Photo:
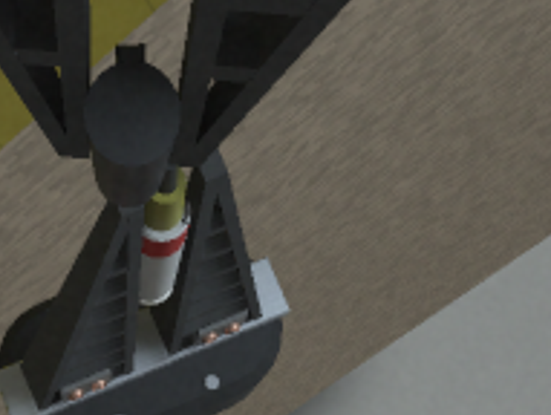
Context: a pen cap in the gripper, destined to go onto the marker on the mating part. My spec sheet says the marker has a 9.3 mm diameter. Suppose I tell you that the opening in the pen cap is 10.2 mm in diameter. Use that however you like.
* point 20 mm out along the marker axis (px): (178, 108)
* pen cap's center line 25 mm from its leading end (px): (130, 147)
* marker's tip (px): (169, 162)

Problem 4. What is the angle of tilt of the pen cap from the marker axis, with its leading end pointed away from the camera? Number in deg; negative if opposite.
16

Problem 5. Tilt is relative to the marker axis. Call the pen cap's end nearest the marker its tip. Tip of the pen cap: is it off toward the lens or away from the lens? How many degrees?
Away from the lens, 16°
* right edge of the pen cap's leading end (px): (162, 176)
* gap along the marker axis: 4 mm
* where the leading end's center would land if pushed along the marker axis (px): (128, 179)
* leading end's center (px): (128, 171)

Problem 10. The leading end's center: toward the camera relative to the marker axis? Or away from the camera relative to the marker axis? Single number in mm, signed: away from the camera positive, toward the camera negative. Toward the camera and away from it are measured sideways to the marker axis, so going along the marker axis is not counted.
-4

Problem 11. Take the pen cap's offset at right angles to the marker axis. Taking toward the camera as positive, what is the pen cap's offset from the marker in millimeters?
4 mm
